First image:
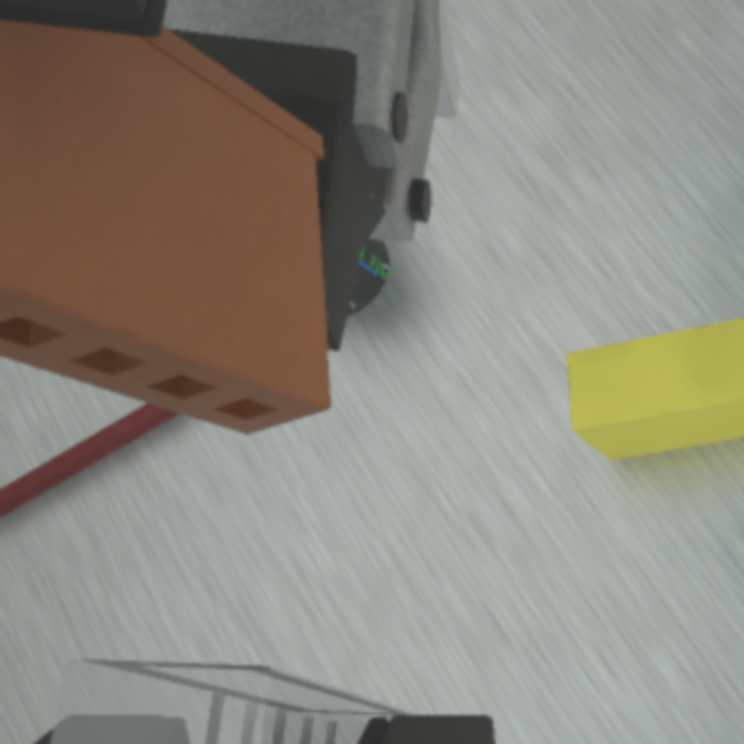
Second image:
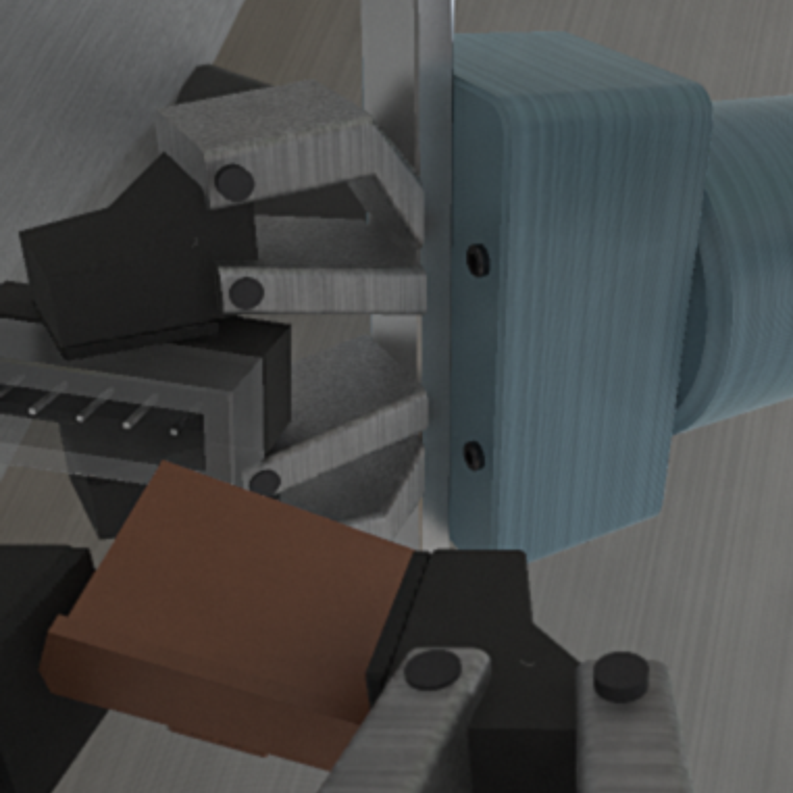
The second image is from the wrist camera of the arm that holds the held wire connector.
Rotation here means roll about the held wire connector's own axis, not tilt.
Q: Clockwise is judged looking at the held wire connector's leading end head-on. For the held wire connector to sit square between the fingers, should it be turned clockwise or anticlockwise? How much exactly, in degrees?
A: Clockwise, 27°
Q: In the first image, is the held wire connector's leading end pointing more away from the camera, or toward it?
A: Toward
